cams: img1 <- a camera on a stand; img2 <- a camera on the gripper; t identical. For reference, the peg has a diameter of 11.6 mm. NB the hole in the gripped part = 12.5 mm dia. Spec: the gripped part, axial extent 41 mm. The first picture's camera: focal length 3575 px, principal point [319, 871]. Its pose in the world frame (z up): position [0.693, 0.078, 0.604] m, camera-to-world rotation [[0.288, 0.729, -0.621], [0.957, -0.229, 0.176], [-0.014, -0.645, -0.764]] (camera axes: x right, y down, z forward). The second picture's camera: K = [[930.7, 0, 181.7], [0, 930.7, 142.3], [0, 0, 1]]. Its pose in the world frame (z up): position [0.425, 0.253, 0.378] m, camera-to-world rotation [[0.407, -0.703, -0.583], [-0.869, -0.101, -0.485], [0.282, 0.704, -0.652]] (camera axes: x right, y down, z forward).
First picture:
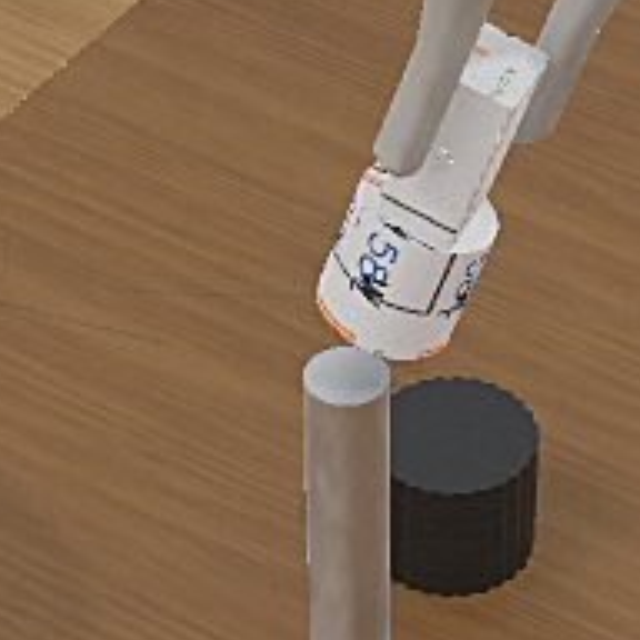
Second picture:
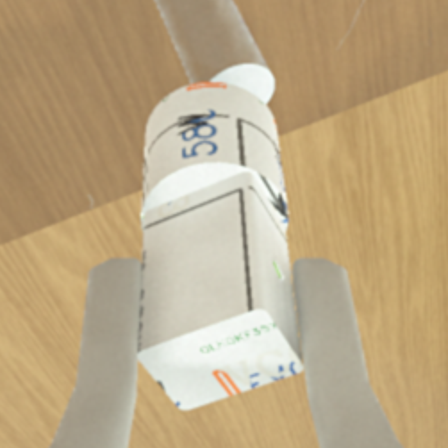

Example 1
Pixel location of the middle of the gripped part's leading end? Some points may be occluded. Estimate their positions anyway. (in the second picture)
[211, 135]

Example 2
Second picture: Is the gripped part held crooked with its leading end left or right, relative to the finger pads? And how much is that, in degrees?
0 degrees

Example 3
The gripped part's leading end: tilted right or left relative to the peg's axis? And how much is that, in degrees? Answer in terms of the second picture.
12 degrees right

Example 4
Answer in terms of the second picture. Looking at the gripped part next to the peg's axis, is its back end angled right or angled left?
left

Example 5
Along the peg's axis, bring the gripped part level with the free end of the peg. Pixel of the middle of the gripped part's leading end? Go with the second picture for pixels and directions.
[196, 102]

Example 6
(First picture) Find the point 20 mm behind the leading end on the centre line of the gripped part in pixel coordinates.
[434, 195]

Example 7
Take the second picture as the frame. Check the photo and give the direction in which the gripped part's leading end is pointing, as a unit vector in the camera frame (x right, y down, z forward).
[0.00, -0.59, 0.80]

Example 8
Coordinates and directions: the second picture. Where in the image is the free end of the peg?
[237, 93]

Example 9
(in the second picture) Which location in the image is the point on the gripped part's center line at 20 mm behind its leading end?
[214, 229]

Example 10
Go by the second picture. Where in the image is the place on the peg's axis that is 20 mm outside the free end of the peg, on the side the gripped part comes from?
[285, 193]

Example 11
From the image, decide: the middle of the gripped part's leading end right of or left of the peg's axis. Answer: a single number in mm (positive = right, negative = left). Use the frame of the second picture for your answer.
-6

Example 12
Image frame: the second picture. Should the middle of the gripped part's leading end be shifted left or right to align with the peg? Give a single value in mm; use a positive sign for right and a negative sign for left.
6

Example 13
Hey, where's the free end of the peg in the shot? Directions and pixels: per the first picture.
[346, 375]

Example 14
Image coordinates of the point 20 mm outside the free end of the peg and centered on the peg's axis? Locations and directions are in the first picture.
[345, 258]

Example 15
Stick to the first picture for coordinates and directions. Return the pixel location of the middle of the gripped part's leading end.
[382, 313]

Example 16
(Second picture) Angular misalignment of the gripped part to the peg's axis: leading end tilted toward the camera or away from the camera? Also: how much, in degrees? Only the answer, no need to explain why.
16 degrees away

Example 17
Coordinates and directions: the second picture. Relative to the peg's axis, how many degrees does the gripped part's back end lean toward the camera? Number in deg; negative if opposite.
16

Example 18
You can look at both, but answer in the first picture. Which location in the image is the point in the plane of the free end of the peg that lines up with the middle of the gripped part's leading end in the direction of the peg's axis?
[382, 353]
